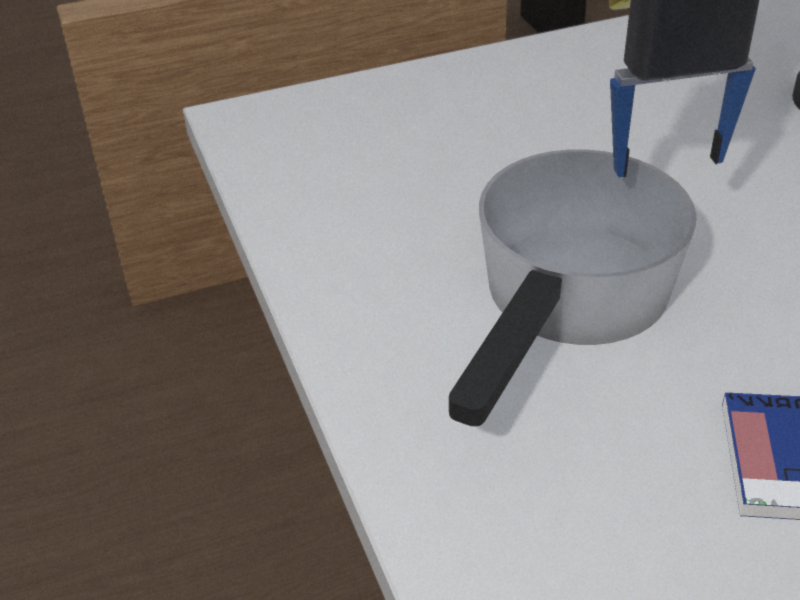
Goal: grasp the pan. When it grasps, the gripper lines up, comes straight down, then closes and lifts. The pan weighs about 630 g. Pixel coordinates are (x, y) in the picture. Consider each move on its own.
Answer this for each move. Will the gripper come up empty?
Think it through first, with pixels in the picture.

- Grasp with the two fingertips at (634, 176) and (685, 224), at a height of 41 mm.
Way in: a finger hits the pan at (688, 196).
Answer: Yes

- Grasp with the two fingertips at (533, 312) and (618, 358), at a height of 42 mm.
Way in: a finger hits the pan at (538, 284).
Answer: Yes
